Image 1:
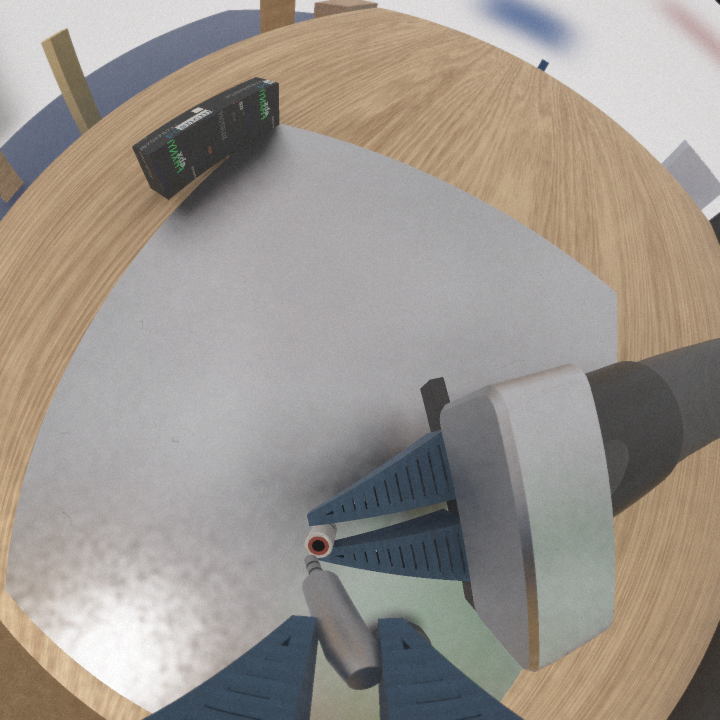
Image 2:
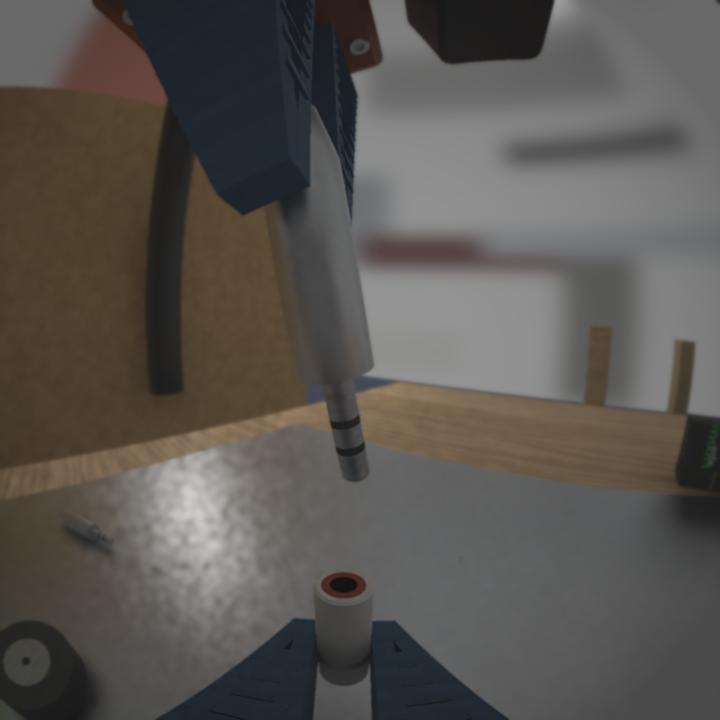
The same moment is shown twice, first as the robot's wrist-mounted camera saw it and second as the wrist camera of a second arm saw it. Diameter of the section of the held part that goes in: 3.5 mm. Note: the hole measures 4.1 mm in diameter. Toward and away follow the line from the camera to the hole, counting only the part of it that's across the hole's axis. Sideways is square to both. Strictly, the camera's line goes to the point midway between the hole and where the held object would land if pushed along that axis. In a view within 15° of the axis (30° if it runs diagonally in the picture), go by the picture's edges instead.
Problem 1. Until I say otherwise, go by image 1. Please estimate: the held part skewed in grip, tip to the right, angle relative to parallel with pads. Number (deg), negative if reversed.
-18

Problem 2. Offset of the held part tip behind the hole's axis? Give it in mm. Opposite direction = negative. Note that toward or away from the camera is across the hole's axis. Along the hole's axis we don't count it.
-1.5

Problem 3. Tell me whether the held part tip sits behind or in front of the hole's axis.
in front

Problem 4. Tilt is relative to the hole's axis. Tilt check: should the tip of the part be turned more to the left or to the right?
right

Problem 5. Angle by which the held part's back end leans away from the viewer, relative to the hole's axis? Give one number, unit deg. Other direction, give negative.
0
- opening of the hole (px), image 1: [318, 545]
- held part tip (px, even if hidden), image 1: [310, 559]
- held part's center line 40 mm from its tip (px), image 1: [358, 664]
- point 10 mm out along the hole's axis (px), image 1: [314, 555]
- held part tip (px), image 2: [356, 476]
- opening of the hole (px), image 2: [343, 584]
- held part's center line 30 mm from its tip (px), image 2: [308, 223]
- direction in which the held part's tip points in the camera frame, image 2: [0.16, 0.95, 0.25]
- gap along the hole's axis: 17.8 mm
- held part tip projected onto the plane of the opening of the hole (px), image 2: [354, 586]
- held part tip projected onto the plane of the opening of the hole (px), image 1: [318, 541]
